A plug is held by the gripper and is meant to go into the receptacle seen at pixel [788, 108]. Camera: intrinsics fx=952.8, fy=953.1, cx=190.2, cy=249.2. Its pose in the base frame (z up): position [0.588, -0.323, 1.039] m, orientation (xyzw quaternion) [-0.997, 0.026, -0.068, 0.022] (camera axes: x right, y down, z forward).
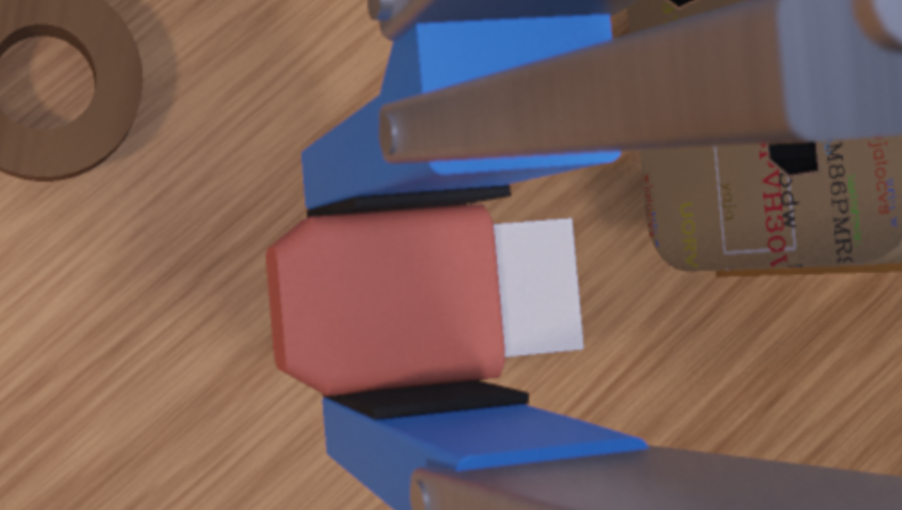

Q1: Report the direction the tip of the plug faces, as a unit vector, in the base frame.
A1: [1.00, 0.03, 0.02]

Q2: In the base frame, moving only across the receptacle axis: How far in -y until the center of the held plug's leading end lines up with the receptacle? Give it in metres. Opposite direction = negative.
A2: -0.0249

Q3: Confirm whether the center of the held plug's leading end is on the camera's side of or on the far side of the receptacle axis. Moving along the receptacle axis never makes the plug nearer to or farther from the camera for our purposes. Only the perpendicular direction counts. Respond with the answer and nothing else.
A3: Far side

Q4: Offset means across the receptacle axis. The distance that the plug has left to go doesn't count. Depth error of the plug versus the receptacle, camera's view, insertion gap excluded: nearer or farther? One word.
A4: farther

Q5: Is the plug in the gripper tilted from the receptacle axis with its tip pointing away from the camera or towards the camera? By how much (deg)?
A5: 1 degree towards

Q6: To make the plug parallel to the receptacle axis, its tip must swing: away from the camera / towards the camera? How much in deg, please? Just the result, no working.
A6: 1 degree away

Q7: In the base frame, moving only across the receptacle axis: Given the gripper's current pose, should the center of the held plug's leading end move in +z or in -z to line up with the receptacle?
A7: +z
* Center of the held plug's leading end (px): [564, 283]
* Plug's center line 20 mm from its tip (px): [443, 294]
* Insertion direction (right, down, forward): [0.99, -0.06, 0.14]
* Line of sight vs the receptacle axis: 50 degrees
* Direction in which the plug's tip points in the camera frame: [0.99, -0.08, 0.12]
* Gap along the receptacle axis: 0.0355 m
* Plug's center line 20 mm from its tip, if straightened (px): [444, 292]
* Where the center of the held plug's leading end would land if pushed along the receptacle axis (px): [766, 268]
